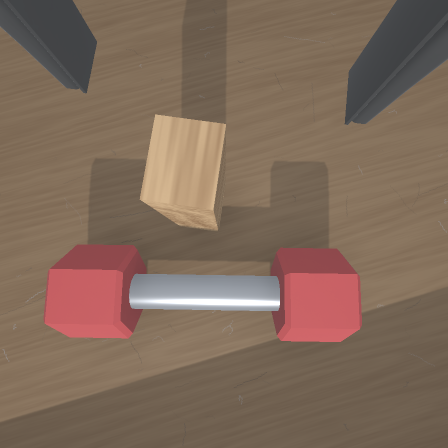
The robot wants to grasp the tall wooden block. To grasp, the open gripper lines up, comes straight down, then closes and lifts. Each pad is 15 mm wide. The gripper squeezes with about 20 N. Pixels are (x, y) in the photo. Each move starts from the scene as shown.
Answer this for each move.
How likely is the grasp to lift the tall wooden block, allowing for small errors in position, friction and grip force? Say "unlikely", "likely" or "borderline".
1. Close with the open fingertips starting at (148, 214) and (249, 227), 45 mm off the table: likely
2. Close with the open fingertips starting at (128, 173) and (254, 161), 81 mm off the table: likely
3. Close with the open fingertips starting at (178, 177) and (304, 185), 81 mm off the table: unlikely
